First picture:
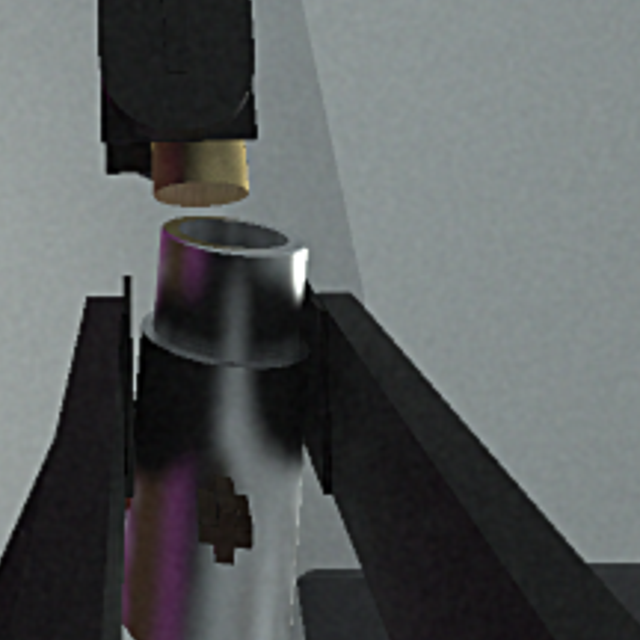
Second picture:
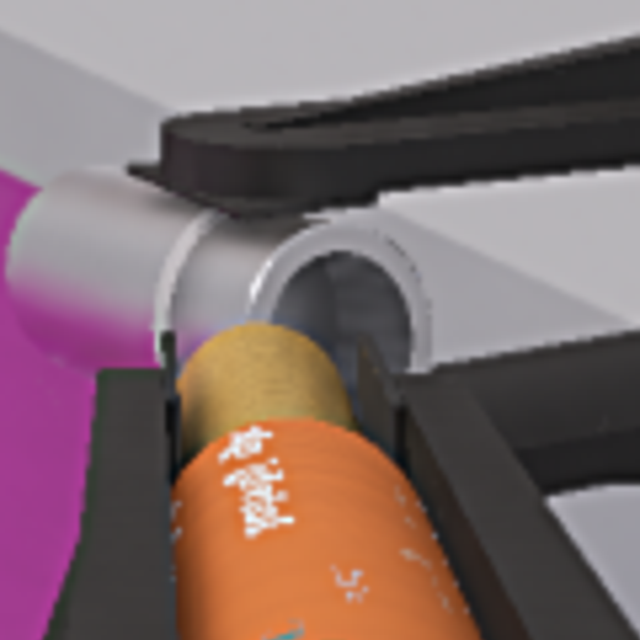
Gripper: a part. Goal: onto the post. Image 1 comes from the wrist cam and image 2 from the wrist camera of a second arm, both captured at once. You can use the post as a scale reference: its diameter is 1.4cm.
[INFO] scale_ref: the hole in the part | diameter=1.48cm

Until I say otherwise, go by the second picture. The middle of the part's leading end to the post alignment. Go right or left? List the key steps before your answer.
Leading end at (341, 340), post at (261, 411)
Gap along the axis ≈ 7.3 mm
Pushed straight on, it lands at (353, 368)
Its miss has a component of 101.3 px right
Scale that way ≈ 12.36 px/mm
Offset = 101.3 / 12.36 = 8.2 mm
Final answer: Left
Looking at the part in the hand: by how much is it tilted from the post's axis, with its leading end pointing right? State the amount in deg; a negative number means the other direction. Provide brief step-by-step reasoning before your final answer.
Leading end at (341, 340)
30 mm back along its center line: (176, 290)
If it were straight, that would be at (303, 251)
The difference has a component of 131.7 px left
At about 9.57 px/mm, that's 131.7 / 9.57 = 13.8 mm
Its rear end leans asin(13.8 / 30) = 27° that way, so its leading end points right
Final answer: +27
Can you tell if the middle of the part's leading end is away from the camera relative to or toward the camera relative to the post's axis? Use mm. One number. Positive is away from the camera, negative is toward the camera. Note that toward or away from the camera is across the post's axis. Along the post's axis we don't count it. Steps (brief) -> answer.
The second picture: leading end at (341, 340), post at (261, 411)
The first picture: leading end at (233, 233), post at (201, 195)
Let g be the gap along the axis, d the offset away from the second picture's camera, and s the offset to the right in the second picture
s ≈ 8.2 mm
In the second picture it looks 4.1 mm out along the axis: 0.34 g - 0.94 d + 0.09 s = 4.1
In the first picture it looks 5.1 mm out along the axis: 0.97 g - 0.1 d - 0.24 s = 5.1
Solving: g = 7.2 mm, d = -1.0 mm
Final answer: -1.0
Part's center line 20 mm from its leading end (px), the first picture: (221, 384)
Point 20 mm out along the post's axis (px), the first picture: (209, 342)
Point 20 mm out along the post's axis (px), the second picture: (243, 335)
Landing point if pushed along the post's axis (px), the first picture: (229, 180)
